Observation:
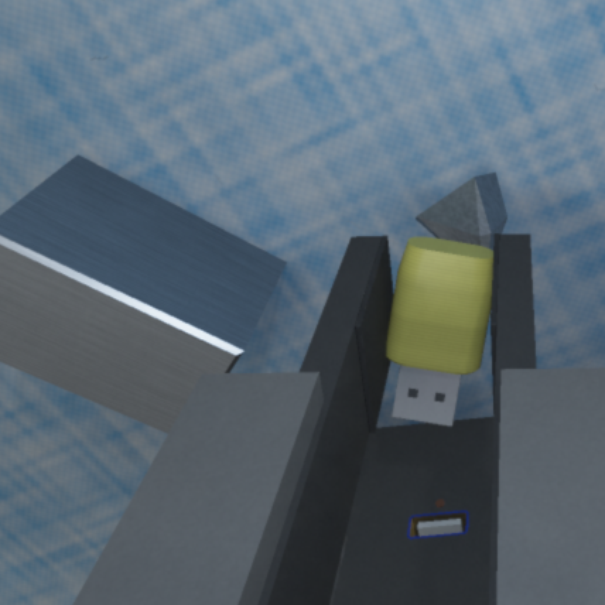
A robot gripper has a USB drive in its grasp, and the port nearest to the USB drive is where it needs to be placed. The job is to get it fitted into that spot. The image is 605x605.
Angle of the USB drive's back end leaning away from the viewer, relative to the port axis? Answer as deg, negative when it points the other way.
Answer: 13
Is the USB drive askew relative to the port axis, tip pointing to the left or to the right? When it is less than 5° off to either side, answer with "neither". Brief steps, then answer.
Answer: Tip at (423, 416)
30 mm back along its center line: (447, 272)
If it were straight, that would be at (396, 292)
The difference has a component of 56.0 px to the right
At about 5.43 px/mm, that's 56.0 / 5.43 = 10.3 mm
Its back end leans asin(10.3 / 30) = 20° that way, so its tip points to the left
So: Left
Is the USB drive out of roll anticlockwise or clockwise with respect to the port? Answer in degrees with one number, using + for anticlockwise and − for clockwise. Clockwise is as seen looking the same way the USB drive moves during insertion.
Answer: -1
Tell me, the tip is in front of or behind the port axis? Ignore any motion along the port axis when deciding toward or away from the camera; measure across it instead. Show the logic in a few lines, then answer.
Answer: Tip at (423, 416), port at (438, 524)
Gap along the axis ≈ 34.0 mm
Pushed straight in, it lands at (448, 532)
Its miss has a component of 11.0 px toward the viewer
Scale that way ≈ 3.93 px/mm
Offset = 11.0 / 3.93 = 2.8 mm
So: In front
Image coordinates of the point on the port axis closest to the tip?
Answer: (412, 409)
